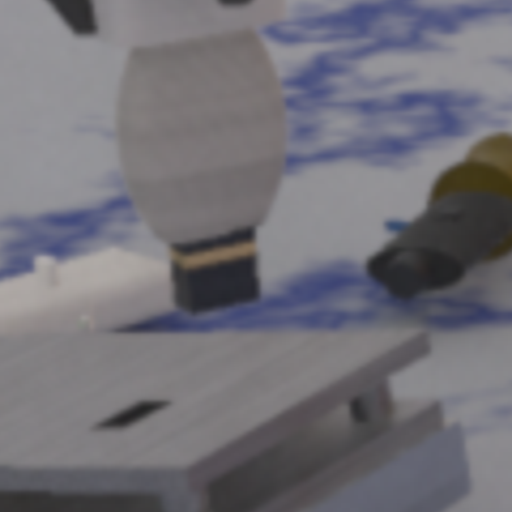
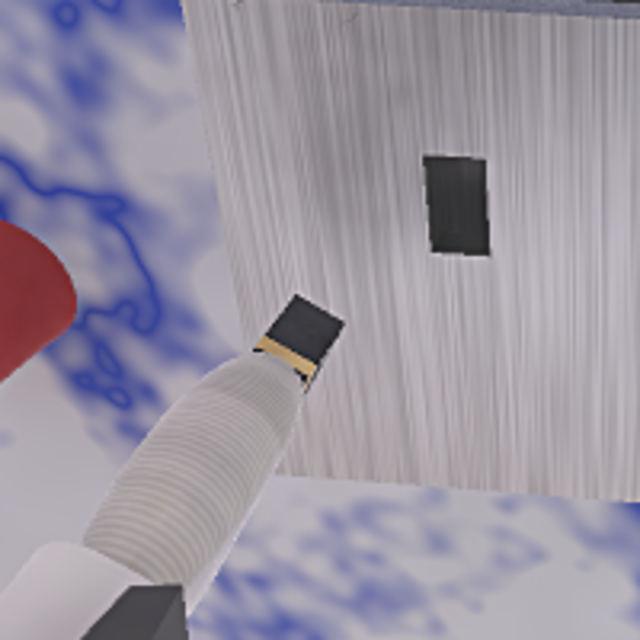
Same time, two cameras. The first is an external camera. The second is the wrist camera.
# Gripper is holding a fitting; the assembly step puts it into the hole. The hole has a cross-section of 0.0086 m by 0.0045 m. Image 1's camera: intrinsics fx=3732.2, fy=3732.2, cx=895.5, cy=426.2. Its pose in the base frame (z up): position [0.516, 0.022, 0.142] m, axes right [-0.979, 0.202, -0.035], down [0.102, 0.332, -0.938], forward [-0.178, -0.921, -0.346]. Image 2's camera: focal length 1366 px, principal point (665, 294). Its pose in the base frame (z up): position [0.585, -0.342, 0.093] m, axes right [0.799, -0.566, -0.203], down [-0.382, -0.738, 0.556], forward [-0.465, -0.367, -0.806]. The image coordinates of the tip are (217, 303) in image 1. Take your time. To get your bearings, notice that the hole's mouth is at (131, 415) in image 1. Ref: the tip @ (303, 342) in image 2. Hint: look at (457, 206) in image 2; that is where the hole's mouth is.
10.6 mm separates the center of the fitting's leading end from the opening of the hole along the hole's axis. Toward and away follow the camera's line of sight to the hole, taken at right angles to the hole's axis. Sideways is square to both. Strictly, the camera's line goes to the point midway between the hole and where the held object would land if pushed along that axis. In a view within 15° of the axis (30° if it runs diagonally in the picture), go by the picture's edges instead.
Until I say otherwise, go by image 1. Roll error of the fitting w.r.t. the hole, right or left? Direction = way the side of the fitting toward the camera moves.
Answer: Left

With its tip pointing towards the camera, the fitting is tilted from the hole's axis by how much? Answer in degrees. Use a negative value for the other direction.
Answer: -4

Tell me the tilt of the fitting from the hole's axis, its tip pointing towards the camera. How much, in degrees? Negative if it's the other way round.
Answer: -4

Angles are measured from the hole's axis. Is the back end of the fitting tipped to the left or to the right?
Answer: right

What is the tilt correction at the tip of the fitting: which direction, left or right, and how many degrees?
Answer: Right, 6°

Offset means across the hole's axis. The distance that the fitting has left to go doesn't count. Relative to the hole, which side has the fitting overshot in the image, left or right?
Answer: Right

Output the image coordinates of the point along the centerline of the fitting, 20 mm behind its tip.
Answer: (201, 123)

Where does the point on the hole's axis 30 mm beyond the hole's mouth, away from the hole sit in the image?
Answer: (73, 146)

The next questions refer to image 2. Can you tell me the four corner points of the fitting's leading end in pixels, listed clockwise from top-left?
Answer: (297, 294), (345, 322), (309, 387), (263, 361)

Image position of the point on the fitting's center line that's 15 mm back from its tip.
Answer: (206, 477)

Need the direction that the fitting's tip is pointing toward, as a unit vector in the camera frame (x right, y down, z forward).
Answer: [0.21, -0.56, 0.80]

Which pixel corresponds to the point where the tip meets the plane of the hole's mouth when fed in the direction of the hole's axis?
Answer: (342, 263)

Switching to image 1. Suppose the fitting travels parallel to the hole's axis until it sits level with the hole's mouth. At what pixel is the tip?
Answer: (237, 397)

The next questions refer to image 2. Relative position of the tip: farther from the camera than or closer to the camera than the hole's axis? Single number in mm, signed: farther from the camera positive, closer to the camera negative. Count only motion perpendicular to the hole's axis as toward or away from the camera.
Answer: 9.6

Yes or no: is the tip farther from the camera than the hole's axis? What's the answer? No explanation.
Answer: Yes
